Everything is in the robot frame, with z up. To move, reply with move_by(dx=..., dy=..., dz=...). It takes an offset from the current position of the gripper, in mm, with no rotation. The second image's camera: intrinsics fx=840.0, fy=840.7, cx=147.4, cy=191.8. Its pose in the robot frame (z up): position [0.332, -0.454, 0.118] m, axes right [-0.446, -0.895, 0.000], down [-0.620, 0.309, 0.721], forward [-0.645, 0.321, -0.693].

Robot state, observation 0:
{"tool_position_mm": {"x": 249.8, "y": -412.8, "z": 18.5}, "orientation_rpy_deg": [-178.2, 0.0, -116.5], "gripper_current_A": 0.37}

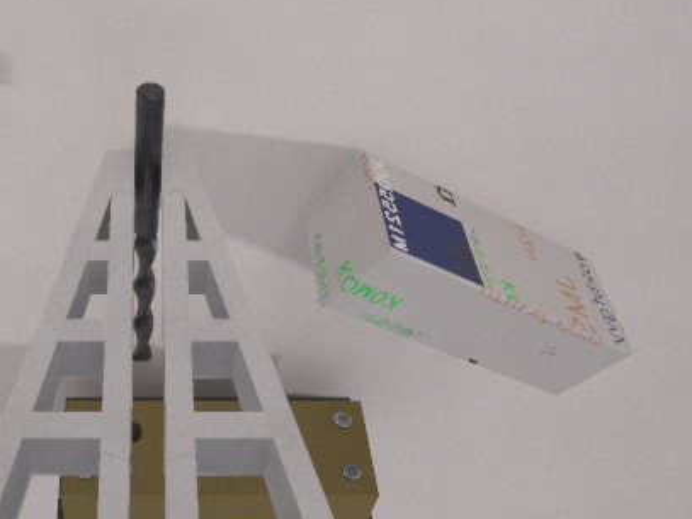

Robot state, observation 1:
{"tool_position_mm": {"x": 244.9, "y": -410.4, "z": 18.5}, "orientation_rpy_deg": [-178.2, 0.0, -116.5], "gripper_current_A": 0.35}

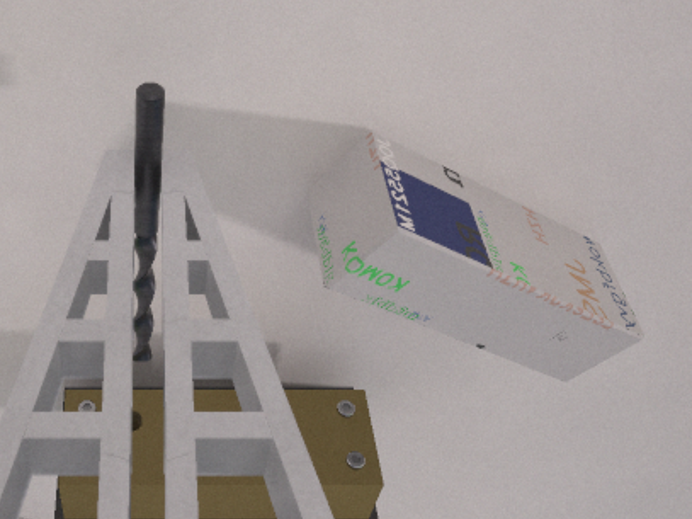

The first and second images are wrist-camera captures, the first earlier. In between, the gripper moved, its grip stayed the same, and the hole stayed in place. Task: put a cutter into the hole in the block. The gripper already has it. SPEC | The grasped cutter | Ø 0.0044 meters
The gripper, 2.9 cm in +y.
move_by(dx=0.0, dy=29.0, dz=0.0)

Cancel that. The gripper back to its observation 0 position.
move_by(dx=4.9, dy=-2.4, dz=0.0)
